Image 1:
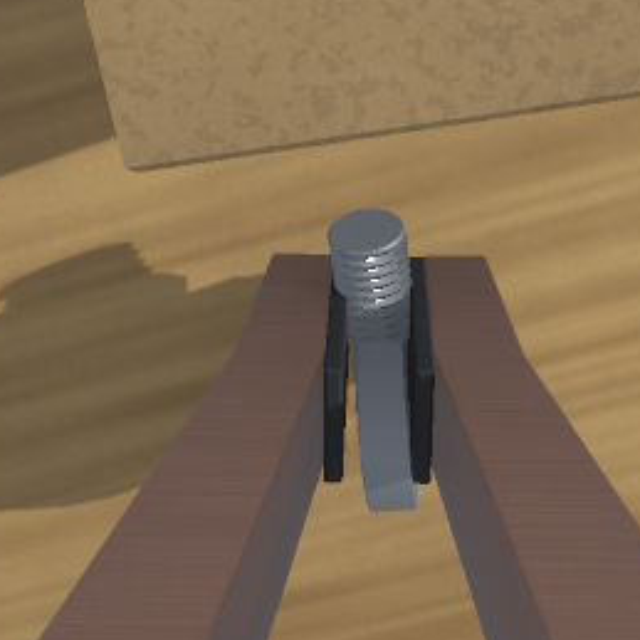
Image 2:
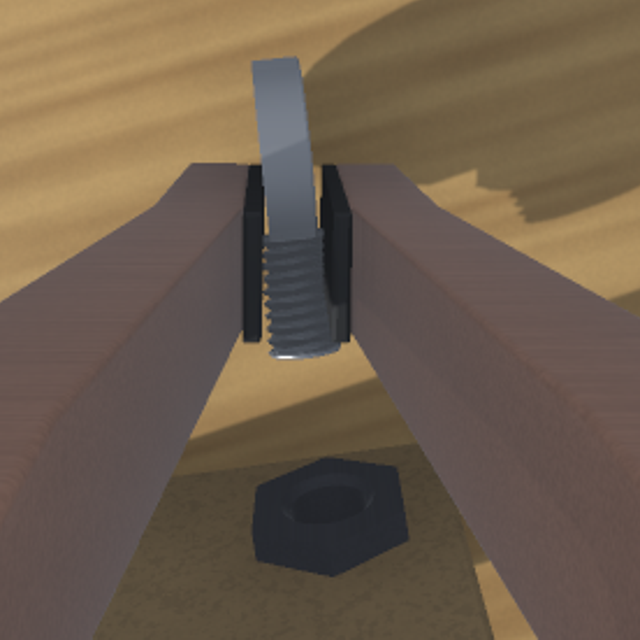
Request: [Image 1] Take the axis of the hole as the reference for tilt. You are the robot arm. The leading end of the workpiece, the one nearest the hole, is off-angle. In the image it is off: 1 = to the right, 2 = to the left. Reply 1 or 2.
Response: 1
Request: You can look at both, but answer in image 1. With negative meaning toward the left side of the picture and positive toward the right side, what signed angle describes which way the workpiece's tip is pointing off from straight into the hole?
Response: +2°
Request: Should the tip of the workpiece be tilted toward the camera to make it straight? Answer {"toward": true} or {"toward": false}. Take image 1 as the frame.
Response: {"toward": false}
